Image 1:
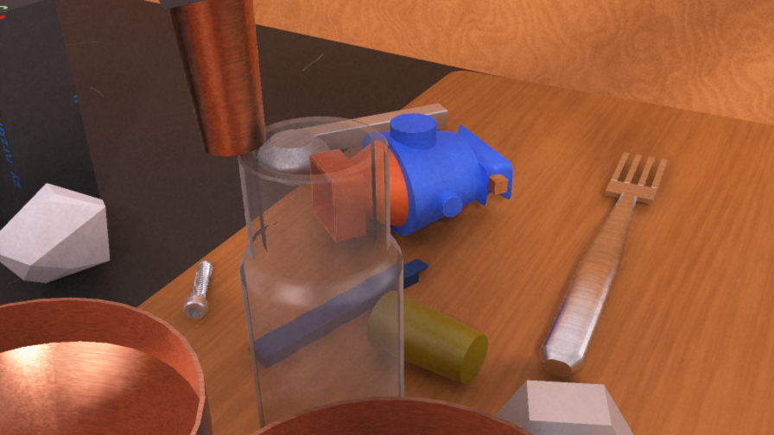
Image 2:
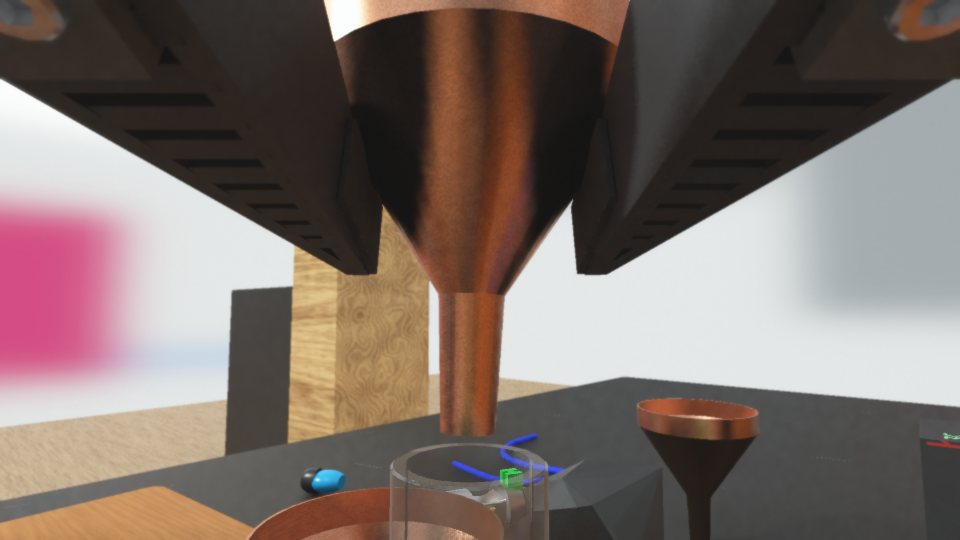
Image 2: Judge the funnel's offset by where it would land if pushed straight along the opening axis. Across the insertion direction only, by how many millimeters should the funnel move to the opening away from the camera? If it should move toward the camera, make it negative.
-12.8 mm

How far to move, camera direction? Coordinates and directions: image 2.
12.8 mm toward the camera.

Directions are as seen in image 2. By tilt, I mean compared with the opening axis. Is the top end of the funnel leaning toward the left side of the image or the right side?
Right side

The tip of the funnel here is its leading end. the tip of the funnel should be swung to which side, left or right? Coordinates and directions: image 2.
right

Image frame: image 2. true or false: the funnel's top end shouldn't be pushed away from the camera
true

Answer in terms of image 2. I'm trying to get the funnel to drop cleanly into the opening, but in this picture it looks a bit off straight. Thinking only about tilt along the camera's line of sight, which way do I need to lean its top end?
Toward the camera
